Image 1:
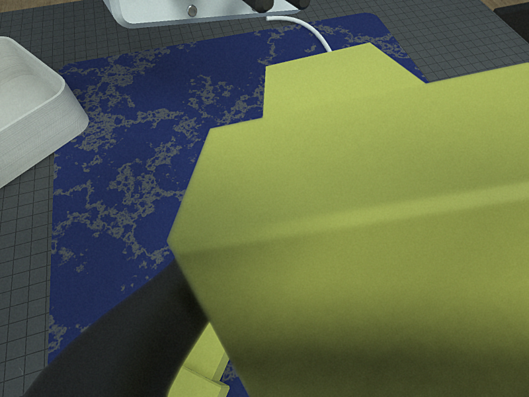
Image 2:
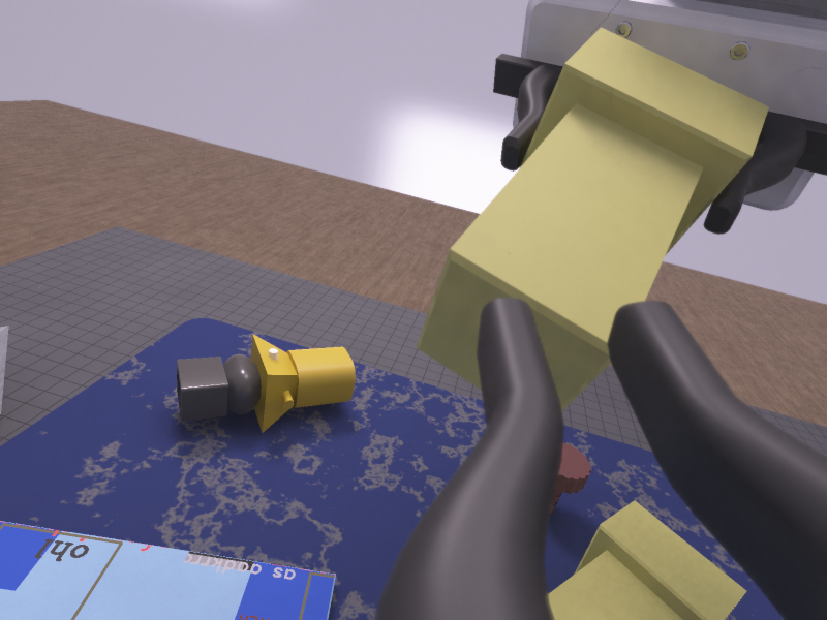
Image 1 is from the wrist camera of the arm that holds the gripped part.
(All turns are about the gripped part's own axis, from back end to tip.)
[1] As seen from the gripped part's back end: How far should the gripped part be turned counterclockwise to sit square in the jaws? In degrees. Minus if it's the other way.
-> -13
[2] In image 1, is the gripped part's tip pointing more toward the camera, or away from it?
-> Away
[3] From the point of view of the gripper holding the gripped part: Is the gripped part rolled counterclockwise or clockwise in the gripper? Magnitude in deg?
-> 13° counterclockwise
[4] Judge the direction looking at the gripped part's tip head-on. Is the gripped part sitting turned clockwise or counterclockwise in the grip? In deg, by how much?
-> 13° clockwise
